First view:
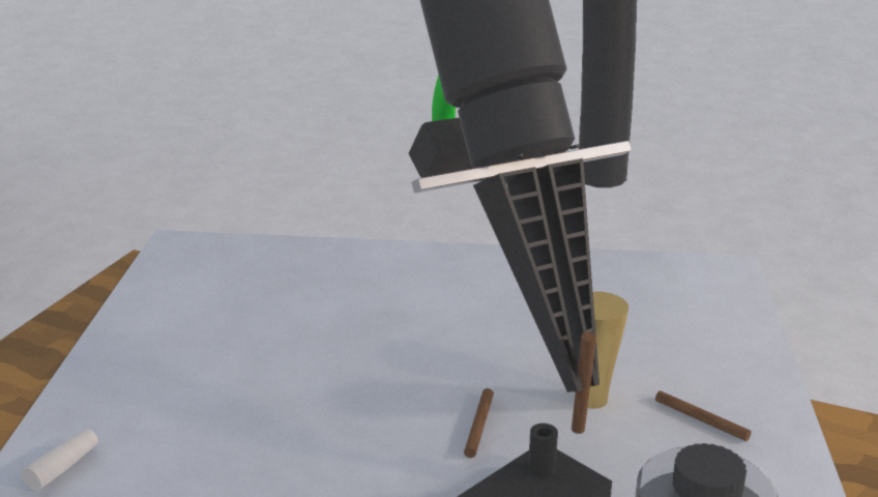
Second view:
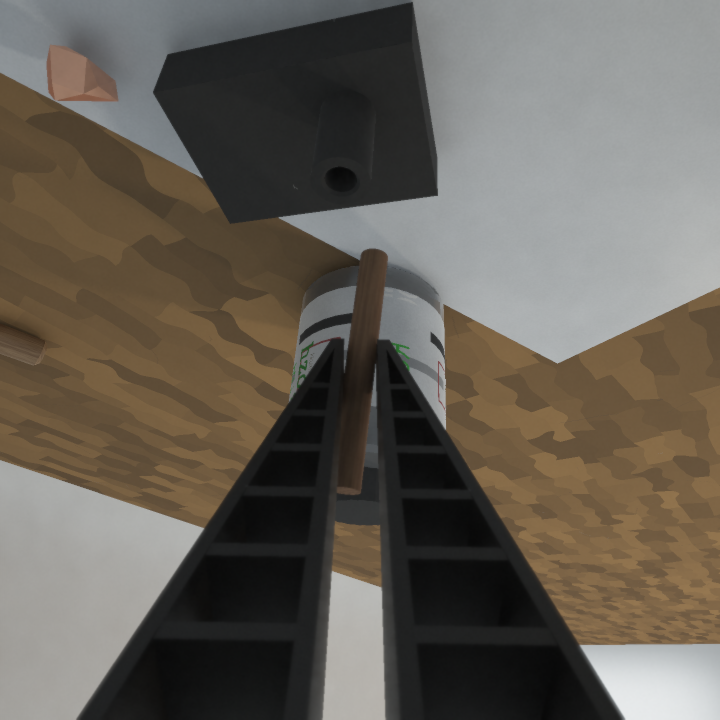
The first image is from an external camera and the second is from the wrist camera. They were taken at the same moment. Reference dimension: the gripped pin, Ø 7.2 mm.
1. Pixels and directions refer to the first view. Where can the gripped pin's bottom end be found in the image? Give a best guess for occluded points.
[578, 429]
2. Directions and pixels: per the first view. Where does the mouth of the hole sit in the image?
[544, 431]
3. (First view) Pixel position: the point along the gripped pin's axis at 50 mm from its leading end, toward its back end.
[586, 355]
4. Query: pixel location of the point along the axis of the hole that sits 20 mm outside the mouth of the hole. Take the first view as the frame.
[545, 400]
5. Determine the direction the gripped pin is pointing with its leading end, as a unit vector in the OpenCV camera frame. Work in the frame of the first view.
[-0.02, 0.82, 0.57]
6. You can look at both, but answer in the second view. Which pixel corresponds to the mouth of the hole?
[340, 181]
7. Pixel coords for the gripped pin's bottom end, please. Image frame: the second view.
[374, 256]
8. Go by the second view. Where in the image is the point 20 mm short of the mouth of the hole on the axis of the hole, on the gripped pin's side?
[333, 242]
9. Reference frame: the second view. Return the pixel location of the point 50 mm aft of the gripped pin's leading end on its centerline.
[351, 439]
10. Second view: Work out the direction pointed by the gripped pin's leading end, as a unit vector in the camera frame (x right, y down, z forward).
[0.12, -0.90, 0.41]
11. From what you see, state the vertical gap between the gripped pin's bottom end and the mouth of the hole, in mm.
9 mm
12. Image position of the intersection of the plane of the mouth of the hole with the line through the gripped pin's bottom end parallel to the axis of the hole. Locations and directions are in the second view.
[375, 231]
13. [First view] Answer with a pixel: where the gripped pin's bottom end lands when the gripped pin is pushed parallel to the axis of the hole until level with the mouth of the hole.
[577, 442]
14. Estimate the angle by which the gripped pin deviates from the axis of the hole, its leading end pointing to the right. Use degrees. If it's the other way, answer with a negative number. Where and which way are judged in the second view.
2.9
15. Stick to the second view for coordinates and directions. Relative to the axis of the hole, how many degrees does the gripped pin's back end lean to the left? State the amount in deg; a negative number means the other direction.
2.9
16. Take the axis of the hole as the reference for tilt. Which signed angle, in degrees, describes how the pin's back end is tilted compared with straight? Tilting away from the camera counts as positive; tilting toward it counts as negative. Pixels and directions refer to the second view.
+6.7°
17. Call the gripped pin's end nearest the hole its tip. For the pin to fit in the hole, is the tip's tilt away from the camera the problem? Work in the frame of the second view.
No
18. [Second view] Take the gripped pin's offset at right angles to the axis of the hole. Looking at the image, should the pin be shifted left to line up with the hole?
Yes
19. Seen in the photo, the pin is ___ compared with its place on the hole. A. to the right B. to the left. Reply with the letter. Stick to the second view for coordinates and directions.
A
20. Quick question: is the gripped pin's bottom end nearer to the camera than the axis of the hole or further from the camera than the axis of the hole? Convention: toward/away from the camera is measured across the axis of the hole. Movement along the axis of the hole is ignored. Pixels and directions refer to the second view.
Further
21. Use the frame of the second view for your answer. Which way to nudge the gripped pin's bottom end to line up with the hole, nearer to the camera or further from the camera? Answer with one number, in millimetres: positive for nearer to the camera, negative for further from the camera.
16
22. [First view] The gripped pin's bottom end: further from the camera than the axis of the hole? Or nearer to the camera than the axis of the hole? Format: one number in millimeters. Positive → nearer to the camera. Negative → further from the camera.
7
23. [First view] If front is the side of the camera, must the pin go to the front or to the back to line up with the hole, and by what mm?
To the back, 7 mm.
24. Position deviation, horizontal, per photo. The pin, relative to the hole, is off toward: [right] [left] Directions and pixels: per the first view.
Right
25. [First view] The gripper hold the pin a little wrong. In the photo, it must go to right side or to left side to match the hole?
Left side
